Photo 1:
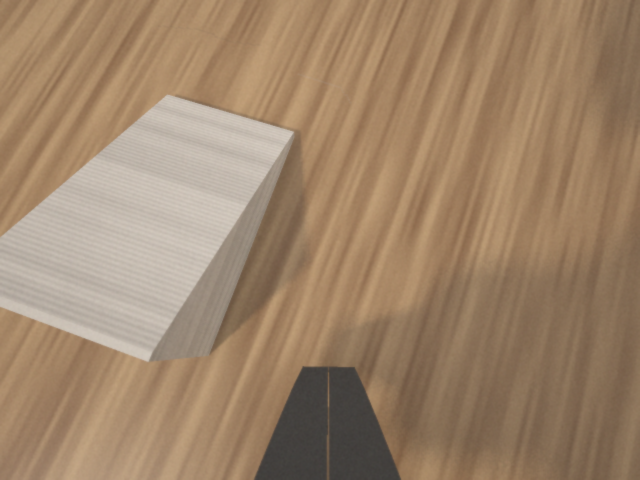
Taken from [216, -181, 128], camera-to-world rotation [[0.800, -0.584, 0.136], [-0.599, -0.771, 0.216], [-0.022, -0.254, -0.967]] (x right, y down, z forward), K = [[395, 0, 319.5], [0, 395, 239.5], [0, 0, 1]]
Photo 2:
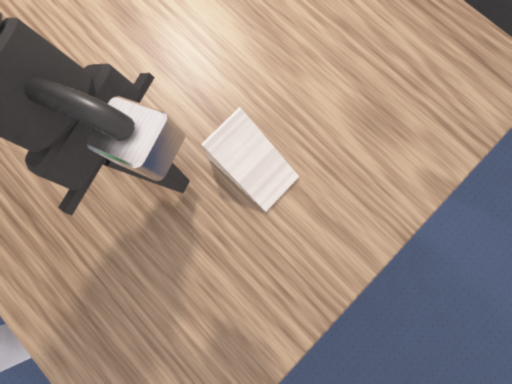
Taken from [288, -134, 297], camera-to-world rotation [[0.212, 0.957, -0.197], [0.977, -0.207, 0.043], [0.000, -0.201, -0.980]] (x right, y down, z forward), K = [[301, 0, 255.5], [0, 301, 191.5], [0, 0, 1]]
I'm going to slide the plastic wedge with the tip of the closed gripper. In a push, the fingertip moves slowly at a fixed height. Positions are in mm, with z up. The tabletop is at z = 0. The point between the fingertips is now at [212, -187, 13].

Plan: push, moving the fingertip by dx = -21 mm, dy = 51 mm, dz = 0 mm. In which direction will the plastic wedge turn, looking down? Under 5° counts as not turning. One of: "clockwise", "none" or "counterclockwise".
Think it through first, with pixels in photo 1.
The push goes from [328, 372] to [167, 272].
In photo 1, it goes mostly left.
The center of mass is at [155, 236].
The push's line passes below the center of mass.
Pushing left, below the center of mass, turns it clockwise.
Answer: clockwise
